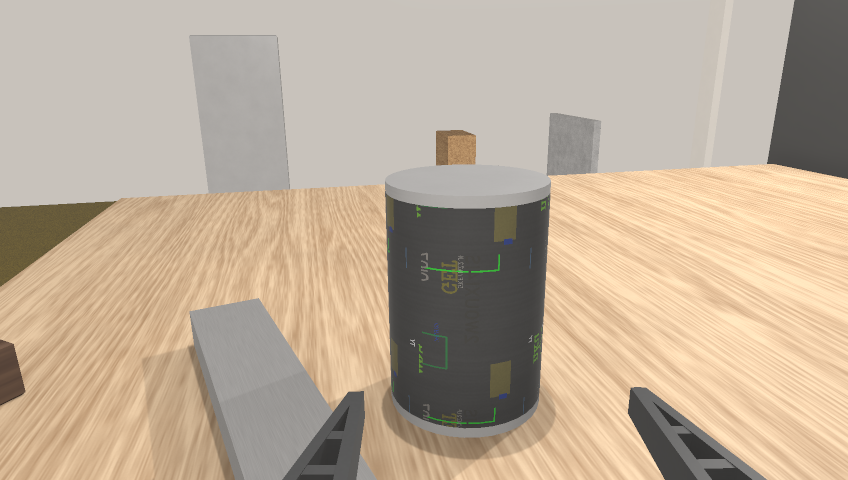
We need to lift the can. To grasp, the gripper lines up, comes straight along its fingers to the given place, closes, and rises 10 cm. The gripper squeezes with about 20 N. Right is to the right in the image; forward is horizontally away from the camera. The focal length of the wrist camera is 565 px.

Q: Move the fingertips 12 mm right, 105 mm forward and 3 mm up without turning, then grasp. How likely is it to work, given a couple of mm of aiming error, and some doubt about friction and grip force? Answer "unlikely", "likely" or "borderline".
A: unlikely

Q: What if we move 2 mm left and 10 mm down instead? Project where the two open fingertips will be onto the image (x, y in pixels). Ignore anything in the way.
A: [356, 447] and [614, 443]

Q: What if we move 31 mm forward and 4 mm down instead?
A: [376, 349] and [586, 346]

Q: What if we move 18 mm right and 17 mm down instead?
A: [450, 473] and [704, 469]

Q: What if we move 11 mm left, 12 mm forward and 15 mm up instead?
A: [316, 314] and [566, 311]

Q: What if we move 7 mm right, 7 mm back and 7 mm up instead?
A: [395, 393] and [681, 389]

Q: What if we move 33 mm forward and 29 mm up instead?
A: [373, 226] and [593, 223]
